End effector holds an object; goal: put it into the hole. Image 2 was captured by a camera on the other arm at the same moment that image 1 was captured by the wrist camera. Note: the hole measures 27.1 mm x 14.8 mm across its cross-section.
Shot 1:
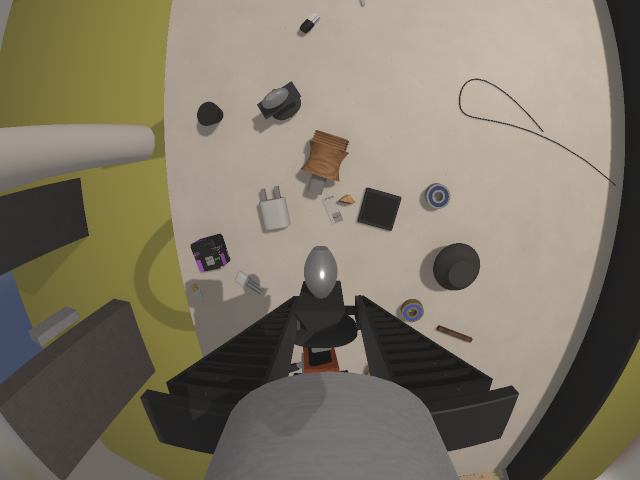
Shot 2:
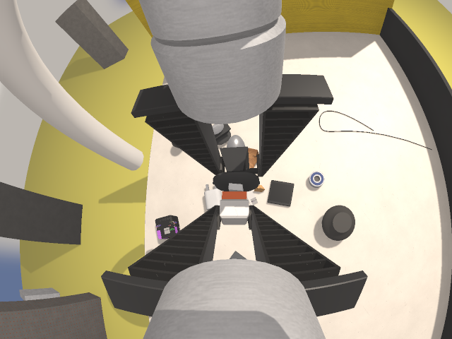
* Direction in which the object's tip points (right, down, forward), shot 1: [0.01, 0.99, 0.17]
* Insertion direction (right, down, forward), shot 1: [0.01, 0.99, 0.17]
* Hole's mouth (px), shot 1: (319, 355)
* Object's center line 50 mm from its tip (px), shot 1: (320, 272)
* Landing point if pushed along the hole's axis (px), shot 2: (236, 199)
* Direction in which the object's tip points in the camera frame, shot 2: [0.00, 0.91, -0.42]
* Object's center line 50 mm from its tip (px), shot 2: (236, 150)
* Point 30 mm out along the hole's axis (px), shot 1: (318, 314)
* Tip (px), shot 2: (236, 193)
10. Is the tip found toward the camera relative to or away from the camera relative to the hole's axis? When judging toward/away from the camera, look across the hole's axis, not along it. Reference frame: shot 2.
Away
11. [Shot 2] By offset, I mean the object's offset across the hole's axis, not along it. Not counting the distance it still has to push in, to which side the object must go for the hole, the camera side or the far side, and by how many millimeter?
To the camera side, 5.7 mm.
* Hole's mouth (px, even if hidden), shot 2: (234, 197)
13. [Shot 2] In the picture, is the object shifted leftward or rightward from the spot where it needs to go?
It's shifted rightward.
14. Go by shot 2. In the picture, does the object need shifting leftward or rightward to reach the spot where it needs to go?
It needs shifting leftward.
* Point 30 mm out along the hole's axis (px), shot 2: (234, 168)
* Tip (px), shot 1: (322, 343)
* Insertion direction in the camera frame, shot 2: [0.00, 0.91, -0.42]
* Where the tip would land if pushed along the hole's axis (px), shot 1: (322, 350)
